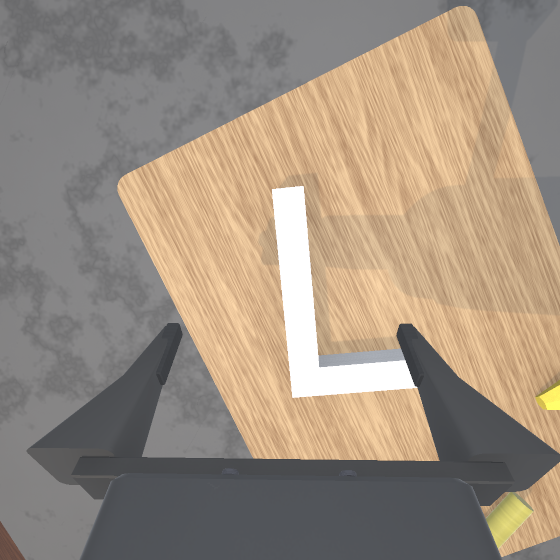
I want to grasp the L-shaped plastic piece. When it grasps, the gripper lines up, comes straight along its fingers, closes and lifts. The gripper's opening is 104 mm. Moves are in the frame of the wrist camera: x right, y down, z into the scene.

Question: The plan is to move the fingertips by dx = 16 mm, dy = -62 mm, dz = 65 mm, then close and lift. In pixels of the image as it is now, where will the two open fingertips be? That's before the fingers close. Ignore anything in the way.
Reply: (234, 225) and (386, 224)

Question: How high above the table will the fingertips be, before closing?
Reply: 8 mm

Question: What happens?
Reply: It's held firmly, and lifts cleanly.

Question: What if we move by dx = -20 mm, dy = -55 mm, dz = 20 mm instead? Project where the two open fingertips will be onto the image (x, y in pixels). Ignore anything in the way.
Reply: (156, 224) and (345, 222)

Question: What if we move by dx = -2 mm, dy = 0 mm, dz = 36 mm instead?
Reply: (196, 319) and (370, 319)

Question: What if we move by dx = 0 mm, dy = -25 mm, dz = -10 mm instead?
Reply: (174, 277) and (406, 277)

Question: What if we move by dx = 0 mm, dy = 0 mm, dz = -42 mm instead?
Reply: (144, 347) and (443, 348)

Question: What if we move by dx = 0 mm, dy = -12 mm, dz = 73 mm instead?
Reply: (213, 296) and (359, 295)

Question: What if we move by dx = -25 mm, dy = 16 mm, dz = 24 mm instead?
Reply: (150, 350) and (336, 350)

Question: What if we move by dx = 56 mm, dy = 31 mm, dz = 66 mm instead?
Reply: (291, 358) and (442, 359)

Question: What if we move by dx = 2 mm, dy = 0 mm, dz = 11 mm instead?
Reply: (192, 325) and (392, 325)
